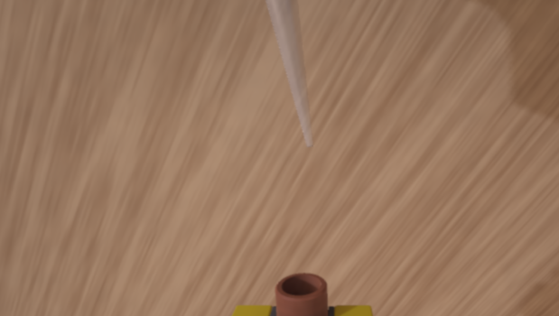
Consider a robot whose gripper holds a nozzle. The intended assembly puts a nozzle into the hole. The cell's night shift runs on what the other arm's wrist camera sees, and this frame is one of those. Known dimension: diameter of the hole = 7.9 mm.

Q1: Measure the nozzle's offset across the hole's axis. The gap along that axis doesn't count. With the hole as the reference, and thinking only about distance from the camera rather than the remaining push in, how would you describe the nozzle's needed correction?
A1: Further from the camera
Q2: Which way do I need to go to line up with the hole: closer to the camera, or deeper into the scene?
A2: Deeper into the scene.
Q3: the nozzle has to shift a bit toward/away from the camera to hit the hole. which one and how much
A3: away, 1.5 mm
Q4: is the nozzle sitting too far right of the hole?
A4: yes
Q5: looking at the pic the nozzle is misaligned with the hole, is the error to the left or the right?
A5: to the right
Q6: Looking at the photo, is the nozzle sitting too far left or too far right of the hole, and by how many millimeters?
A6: Too far right, 2.7 mm
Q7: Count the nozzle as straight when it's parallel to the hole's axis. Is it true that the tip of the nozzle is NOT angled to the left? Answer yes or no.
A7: yes
